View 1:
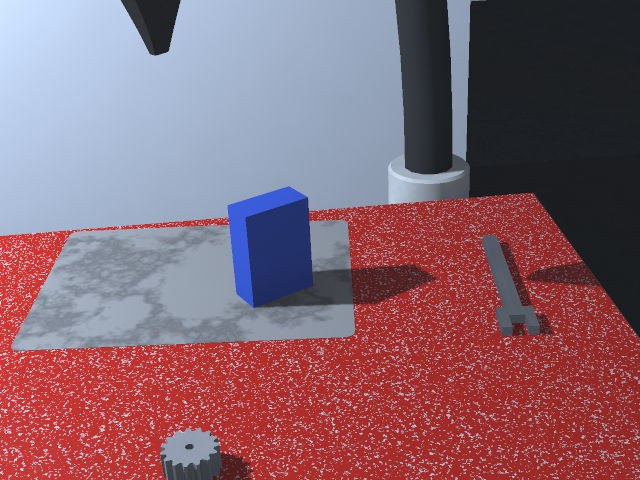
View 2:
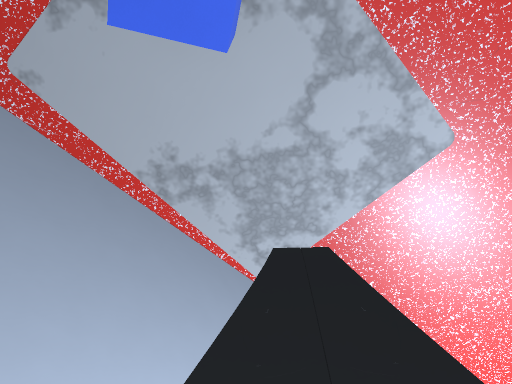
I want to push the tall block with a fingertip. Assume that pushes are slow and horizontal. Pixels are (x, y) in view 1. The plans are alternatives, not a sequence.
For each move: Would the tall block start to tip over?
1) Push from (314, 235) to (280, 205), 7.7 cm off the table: Yes.
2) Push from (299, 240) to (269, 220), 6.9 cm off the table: Yes.
